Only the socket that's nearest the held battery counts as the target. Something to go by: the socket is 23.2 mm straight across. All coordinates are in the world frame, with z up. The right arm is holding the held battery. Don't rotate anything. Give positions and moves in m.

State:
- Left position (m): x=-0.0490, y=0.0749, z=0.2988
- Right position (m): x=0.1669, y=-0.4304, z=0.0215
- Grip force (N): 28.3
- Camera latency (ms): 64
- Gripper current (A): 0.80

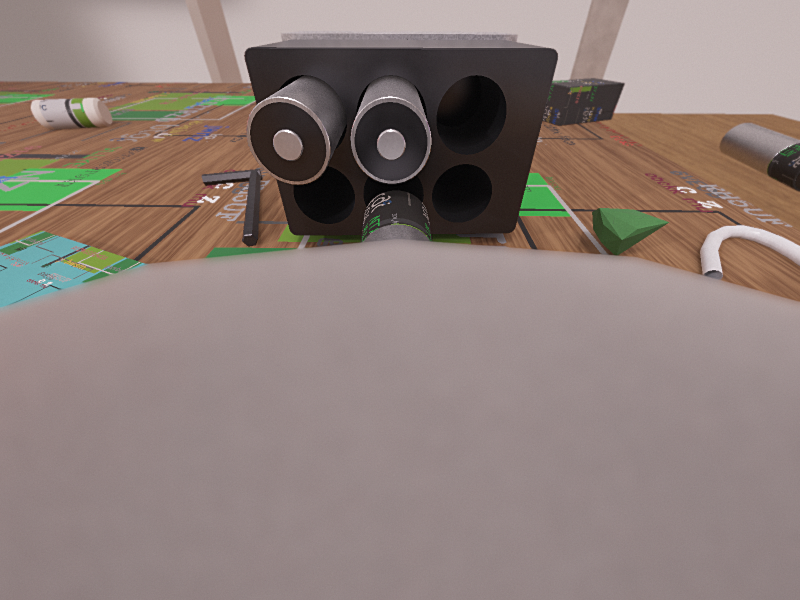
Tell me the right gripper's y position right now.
-0.4304
